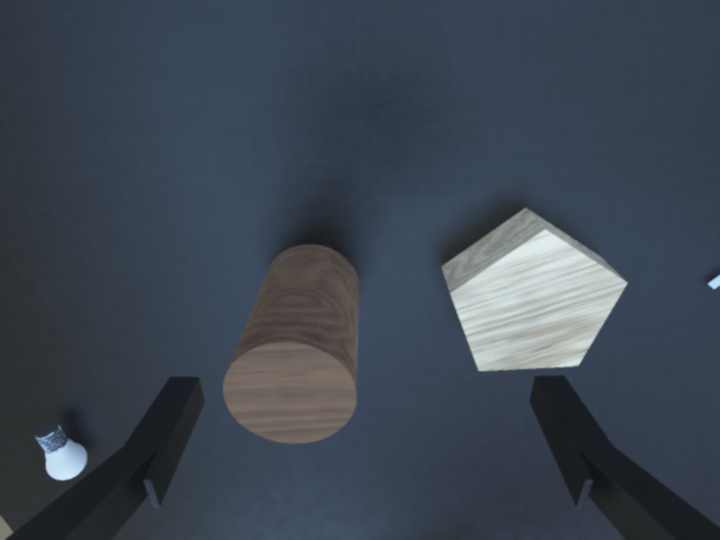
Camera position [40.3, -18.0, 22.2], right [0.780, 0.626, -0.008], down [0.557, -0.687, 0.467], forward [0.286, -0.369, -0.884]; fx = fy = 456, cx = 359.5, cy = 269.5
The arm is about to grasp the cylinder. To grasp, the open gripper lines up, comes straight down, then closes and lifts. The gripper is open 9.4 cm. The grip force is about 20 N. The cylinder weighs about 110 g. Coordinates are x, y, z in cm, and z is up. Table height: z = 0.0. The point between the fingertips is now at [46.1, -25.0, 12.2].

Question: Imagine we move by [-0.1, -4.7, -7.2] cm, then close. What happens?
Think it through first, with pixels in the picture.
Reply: Open fingertips: [198, 340] and [401, 339]
Their height above the table: 5.0 cm
Way in: clear.
The fingers overlap it by 3.6 cm from their tips.
Width at the pads: 5.1 cm
Once gripped, the pads press on it head-on.
Weight: about 110 g
Center of mass: [303, 332], 0.1 cm horizontally from the middle of where it's gripped
The pads can hold that.
Answer: It's held firmly, and lifts cleanly.
